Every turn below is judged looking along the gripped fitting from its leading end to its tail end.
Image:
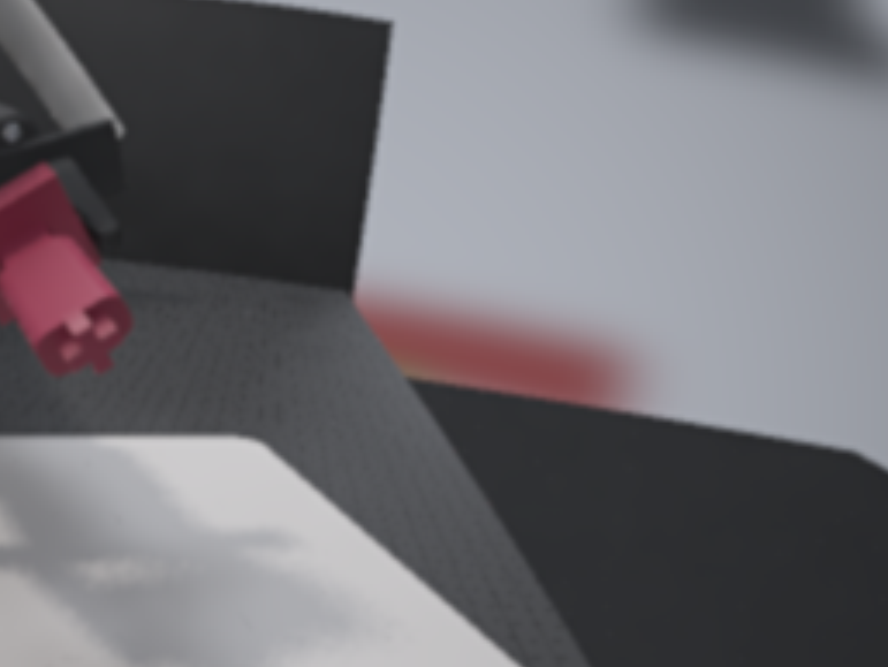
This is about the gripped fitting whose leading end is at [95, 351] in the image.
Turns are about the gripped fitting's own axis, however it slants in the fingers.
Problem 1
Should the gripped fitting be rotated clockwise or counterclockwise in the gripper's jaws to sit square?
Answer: clockwise
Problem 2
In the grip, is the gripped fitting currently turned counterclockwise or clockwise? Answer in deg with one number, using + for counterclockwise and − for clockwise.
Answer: +16
